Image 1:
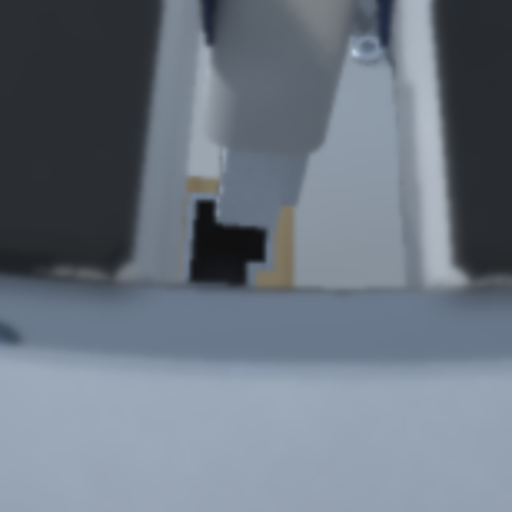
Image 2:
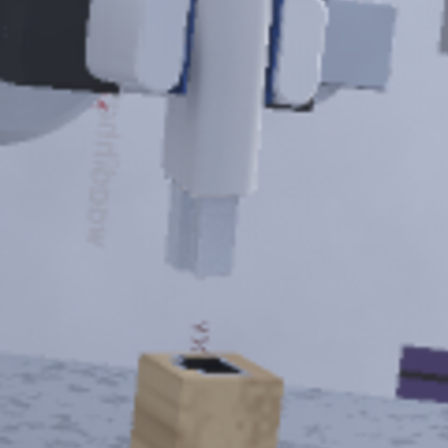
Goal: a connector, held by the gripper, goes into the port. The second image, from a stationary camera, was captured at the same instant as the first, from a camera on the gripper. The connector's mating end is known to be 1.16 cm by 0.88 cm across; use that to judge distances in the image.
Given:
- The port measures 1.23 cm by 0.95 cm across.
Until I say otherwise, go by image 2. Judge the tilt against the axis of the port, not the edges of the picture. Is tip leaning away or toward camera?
away
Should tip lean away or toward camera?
toward
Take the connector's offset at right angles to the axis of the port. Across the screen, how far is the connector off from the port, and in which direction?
3.7 mm to the left
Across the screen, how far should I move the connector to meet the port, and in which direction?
3.7 mm to the right
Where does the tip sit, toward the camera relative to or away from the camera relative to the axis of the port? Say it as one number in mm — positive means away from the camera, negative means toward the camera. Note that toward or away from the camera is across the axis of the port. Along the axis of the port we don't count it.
-0.2
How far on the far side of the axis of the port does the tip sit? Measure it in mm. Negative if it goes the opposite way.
-0.2
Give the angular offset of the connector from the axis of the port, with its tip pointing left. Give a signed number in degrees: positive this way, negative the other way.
-1
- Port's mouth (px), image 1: (220, 241)
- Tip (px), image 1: (247, 186)
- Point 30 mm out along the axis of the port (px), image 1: (215, 112)
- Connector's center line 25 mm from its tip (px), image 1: (277, 23)
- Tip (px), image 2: (200, 264)
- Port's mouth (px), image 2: (211, 365)
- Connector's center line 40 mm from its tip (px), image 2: (219, 37)
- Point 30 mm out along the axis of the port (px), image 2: (230, 192)
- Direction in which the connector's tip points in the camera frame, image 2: [-0.09, 0.93, 0.37]
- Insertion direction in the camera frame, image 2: [-0.11, 0.98, 0.18]
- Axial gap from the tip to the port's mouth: 17.2 mm
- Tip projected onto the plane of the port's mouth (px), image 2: (189, 363)
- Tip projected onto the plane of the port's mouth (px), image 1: (247, 252)
